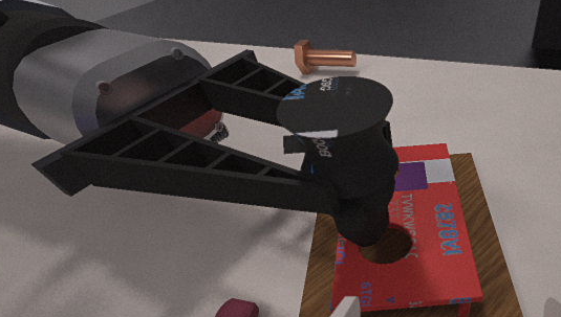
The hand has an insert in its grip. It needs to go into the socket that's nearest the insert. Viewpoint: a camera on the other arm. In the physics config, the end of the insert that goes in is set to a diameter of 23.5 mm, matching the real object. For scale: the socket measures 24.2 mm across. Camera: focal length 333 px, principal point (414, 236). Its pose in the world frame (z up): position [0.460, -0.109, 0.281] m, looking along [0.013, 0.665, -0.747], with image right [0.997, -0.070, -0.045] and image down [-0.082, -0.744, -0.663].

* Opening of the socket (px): (385, 242)
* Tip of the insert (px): (366, 235)
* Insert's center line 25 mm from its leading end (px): (357, 196)
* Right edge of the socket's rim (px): (411, 237)
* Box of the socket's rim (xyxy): [359, 223, 412, 263]
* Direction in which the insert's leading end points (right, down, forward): [0.04, 0.63, 0.78]
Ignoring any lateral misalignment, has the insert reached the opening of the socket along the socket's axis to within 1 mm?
Yes
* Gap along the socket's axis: 0.5 mm
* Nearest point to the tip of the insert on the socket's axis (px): (385, 241)
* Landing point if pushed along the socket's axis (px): (366, 235)
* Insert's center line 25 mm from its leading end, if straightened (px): (357, 194)
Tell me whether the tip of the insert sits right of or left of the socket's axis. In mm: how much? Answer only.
7.9 mm left
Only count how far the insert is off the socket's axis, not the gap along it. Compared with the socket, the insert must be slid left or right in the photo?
Right
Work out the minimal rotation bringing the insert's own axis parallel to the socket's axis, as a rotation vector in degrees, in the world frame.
[-3, 0, 0]
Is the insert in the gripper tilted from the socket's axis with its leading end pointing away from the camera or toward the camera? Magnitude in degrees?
2.5 degrees away
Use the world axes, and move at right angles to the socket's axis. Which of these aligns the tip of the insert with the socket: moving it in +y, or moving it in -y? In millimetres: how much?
4.8 mm -y
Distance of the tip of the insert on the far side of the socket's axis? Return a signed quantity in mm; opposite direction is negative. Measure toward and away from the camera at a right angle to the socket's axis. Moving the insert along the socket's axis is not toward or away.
6.1
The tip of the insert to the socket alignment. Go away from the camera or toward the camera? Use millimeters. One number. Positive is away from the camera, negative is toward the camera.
-6.1
